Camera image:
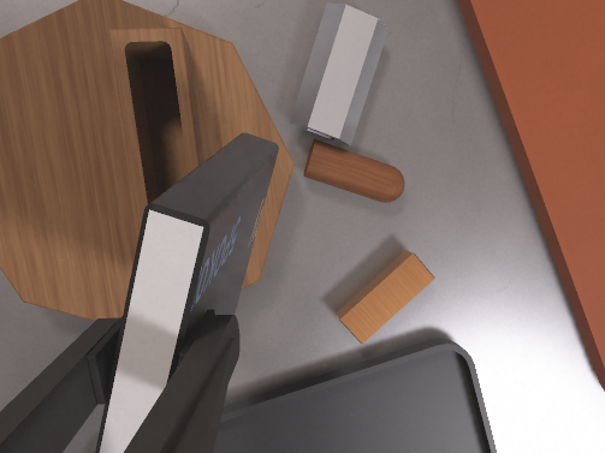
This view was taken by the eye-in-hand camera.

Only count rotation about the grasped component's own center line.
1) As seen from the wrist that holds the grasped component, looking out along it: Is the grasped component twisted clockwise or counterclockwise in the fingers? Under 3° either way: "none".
clockwise
